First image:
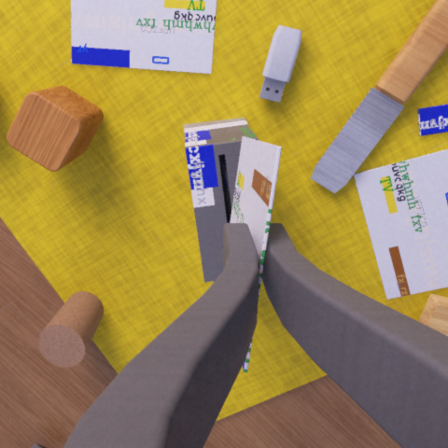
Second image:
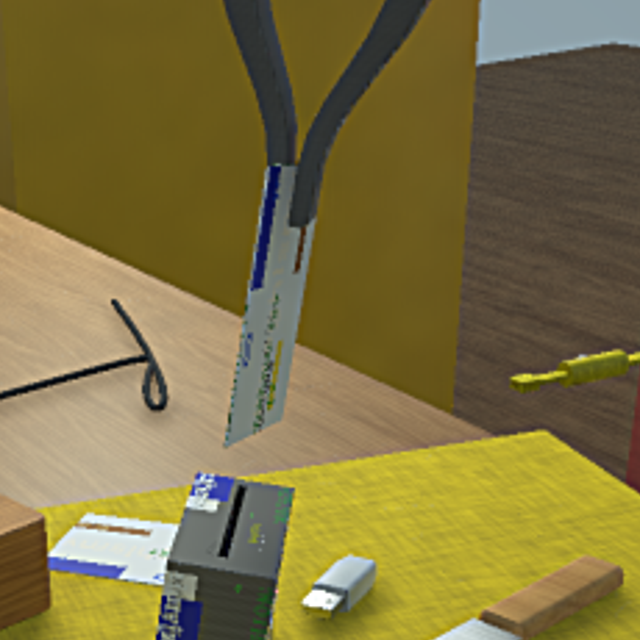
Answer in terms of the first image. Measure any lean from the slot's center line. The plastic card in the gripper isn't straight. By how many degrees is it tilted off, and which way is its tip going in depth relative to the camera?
9°, tip away from the camera

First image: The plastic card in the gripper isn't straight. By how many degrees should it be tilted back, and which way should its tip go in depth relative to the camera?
9°, tip toward the camera

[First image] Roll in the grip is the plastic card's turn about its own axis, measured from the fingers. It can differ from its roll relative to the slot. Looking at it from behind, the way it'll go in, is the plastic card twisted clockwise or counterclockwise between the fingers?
clockwise

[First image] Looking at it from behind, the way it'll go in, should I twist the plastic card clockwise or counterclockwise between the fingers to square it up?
counterclockwise

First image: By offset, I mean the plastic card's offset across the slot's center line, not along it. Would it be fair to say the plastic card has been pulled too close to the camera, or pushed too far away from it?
pulled

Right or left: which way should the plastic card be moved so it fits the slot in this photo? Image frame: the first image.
left

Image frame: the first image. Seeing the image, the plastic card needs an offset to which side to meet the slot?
The left

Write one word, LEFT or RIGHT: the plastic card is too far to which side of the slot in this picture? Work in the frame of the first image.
RIGHT

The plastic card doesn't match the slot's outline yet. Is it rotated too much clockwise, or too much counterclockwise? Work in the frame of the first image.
It's rotated too much clockwise.

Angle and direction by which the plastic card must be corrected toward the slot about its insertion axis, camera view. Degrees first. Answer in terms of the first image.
15° counterclockwise

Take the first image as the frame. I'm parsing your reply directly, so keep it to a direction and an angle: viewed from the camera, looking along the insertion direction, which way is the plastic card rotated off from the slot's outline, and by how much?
clockwise 15°
